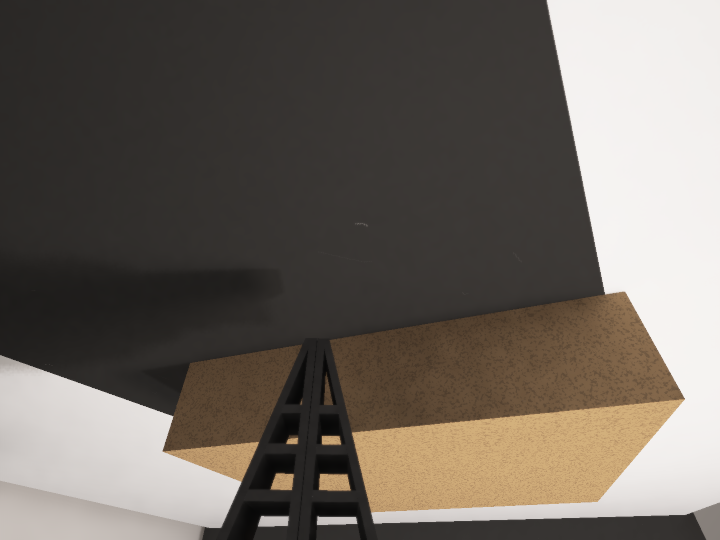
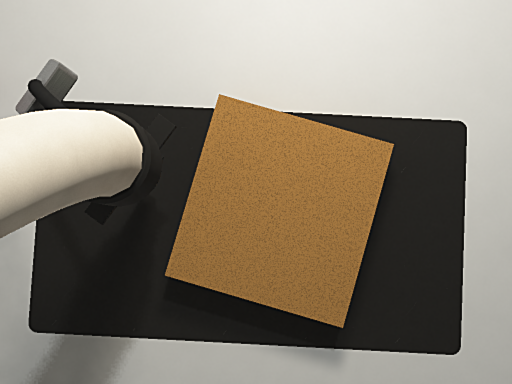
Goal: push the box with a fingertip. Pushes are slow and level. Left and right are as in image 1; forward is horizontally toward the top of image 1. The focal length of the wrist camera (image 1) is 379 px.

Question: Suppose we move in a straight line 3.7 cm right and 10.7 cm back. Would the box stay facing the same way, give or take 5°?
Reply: Yes

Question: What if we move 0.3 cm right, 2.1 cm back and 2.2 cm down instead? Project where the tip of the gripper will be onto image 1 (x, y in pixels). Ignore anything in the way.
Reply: [334, 324]
